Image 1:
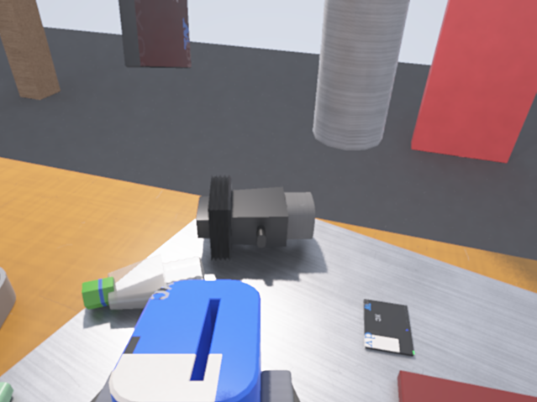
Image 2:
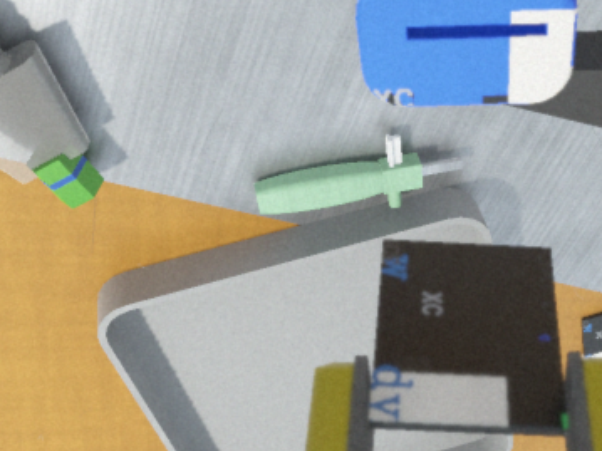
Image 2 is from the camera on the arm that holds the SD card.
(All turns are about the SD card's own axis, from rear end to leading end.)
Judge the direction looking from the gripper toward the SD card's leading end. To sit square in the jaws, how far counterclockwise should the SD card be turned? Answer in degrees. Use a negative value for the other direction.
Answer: 5
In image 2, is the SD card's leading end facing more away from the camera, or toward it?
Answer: away
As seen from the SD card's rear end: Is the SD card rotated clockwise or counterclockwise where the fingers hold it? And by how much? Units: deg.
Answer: clockwise, 5 deg
